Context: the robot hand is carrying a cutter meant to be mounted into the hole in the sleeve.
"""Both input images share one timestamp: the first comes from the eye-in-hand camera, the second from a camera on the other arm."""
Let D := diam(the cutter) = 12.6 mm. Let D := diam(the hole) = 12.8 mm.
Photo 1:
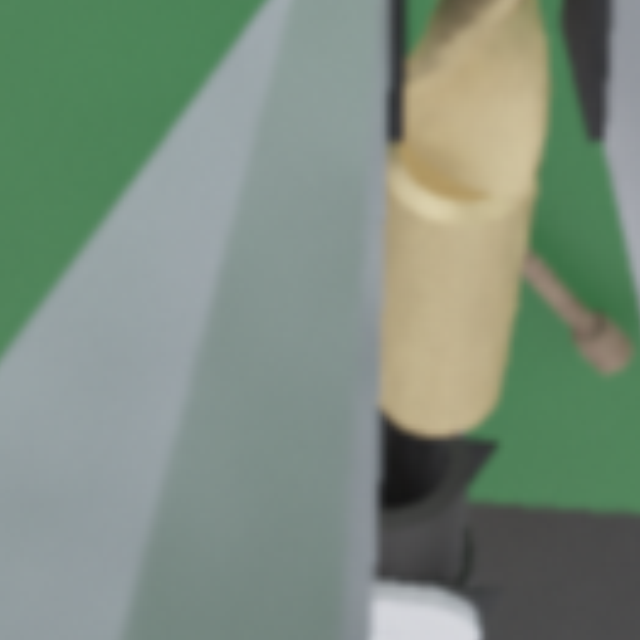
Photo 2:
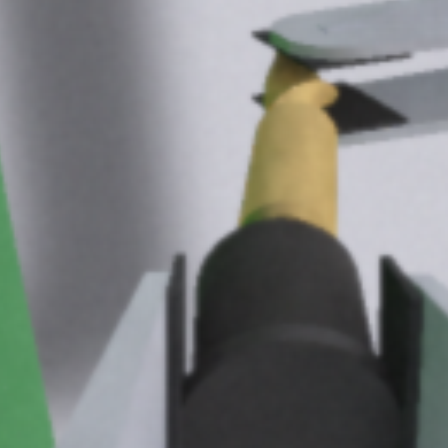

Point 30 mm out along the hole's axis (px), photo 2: [269, 178]
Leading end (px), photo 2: [284, 253]
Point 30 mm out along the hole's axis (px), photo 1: [390, 301]
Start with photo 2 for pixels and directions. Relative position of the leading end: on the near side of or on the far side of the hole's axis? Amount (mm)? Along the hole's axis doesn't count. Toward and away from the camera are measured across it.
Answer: Far side, 4.7 mm
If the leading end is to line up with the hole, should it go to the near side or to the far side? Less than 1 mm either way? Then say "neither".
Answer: Near side
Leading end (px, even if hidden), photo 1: [435, 384]
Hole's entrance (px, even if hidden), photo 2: [278, 292]
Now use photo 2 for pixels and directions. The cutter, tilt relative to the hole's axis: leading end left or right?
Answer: Left
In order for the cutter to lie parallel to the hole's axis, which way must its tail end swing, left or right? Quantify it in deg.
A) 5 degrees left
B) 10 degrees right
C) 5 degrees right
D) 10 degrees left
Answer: A
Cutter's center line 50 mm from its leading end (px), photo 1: [469, 78]
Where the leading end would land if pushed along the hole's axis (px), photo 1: [431, 471]
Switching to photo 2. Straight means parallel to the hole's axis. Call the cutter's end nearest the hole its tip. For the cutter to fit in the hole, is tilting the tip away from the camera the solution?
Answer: Yes
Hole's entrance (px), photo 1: [388, 459]
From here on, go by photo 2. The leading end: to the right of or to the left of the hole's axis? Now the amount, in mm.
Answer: Right, 1.1 mm
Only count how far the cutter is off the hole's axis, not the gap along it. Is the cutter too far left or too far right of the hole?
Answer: right
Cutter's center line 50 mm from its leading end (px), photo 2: [297, 117]
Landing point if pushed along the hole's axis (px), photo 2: [291, 329]
